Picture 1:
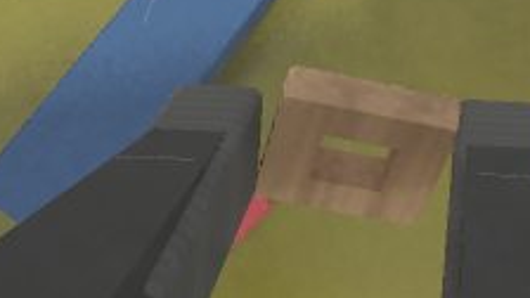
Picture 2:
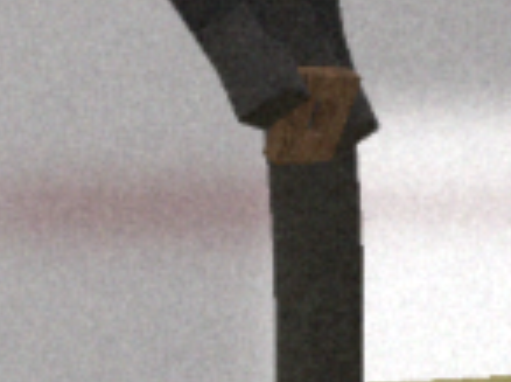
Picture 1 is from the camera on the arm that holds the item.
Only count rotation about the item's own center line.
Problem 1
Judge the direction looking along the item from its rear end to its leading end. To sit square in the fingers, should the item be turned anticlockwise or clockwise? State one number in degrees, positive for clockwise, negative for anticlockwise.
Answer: -13

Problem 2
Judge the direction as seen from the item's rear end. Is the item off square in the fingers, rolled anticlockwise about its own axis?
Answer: no

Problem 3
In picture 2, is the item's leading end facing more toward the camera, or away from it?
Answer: toward

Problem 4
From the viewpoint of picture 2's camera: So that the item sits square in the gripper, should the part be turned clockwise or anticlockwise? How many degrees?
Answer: clockwise, 13 degrees

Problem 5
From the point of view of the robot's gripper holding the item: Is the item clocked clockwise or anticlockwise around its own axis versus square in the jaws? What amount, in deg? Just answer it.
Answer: clockwise, 13 degrees
